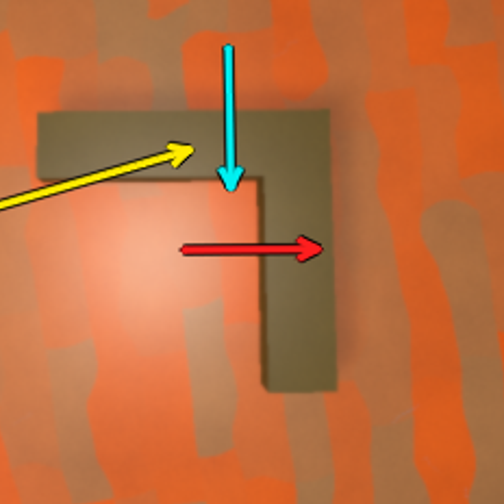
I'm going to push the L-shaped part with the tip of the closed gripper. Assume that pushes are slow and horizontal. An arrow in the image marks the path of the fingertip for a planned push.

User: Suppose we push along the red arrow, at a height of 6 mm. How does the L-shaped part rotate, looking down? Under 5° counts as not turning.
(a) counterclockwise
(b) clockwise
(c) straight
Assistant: a
